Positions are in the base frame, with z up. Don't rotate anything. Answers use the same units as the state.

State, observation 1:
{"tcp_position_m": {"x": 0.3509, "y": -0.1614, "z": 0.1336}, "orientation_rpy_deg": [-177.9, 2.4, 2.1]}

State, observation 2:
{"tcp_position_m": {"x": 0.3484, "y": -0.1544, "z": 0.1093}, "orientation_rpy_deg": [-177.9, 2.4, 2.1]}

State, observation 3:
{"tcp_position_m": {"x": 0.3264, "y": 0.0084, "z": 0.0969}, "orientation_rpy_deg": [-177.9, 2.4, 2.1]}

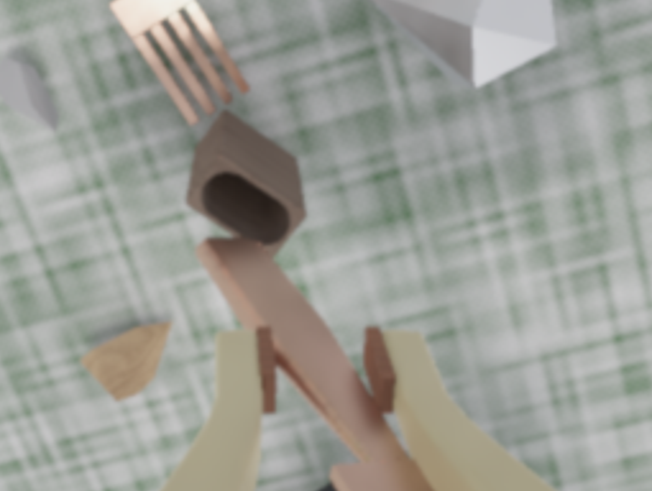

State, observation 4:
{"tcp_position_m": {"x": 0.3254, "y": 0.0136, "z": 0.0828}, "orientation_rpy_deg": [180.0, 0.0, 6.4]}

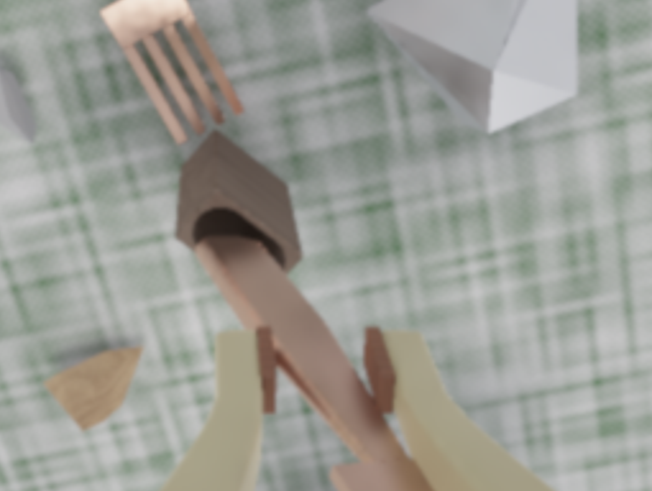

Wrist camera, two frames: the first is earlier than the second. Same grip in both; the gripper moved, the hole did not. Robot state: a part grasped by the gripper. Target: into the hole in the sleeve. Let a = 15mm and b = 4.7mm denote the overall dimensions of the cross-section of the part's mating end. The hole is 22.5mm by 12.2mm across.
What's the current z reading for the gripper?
0.0828 m
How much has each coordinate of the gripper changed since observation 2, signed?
{"x": -0.0230, "y": 0.1680, "z": -0.0265}
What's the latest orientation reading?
[180.0, 0.0, 6.4]
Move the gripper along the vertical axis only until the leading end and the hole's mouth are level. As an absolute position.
{"x": 0.3254, "y": 0.0136, "z": 0.0813}
